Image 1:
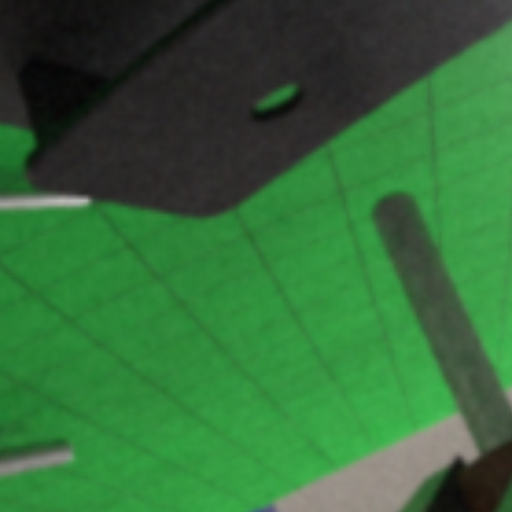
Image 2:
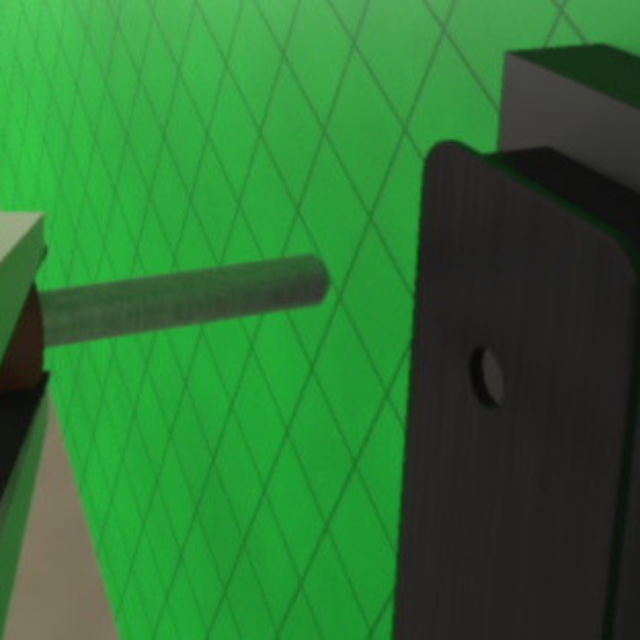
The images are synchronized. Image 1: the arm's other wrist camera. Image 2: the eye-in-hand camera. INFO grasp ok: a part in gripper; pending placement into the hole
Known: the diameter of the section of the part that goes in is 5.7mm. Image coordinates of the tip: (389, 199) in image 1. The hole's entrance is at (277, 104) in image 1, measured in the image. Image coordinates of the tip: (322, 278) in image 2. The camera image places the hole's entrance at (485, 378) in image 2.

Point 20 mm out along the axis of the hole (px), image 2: (296, 413)
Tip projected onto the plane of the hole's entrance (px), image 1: (368, 151)
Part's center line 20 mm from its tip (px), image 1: (458, 351)
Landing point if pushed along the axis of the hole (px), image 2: (377, 269)
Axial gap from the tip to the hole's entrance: 6.7 mm
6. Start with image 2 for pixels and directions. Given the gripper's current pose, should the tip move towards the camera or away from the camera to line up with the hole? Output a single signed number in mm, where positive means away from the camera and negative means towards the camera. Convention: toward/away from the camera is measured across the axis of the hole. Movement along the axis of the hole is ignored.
-18.4
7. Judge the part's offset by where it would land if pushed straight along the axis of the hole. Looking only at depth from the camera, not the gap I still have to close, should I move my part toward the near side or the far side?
Toward the near side.
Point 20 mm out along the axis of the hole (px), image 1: (348, 277)
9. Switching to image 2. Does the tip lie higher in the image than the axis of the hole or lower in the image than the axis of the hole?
Higher
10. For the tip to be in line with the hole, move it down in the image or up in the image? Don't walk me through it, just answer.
Down
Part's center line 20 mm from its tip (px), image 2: (147, 303)
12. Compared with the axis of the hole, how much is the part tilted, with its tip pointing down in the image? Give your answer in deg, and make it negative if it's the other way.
0
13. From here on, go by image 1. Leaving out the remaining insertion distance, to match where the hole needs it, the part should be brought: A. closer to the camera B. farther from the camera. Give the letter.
A
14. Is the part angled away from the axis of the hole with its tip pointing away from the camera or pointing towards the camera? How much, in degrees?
0°
